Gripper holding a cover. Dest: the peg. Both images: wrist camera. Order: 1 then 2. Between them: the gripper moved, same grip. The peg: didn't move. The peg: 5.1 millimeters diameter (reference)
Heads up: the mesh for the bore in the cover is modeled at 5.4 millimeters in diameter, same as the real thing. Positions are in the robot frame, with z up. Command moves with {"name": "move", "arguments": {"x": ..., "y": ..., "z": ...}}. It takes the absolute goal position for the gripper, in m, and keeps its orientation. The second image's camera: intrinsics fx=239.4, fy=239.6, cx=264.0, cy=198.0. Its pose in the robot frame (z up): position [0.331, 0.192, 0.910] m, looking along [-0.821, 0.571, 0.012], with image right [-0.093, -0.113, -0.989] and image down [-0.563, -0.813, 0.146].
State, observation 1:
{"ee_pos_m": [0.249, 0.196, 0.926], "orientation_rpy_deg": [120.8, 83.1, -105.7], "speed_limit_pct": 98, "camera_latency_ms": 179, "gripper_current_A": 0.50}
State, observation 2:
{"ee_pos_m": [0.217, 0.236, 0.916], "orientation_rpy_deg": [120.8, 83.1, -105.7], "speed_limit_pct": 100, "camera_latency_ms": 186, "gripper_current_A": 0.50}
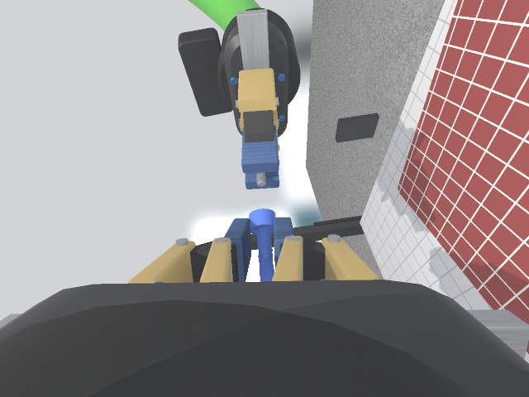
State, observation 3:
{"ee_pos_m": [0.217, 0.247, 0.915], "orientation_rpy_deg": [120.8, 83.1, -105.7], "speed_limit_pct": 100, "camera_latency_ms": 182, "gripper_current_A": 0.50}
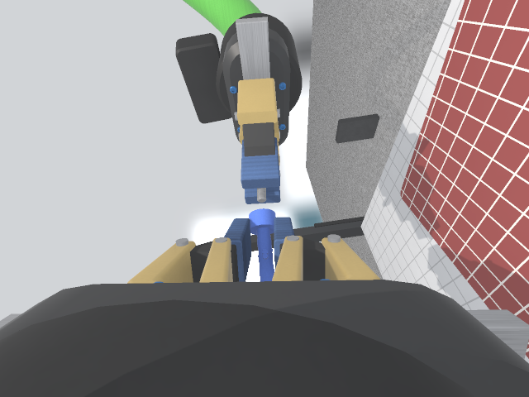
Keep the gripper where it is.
{"name": "move", "arguments": {"x": 0.217, "y": 0.247, "z": 0.915}}
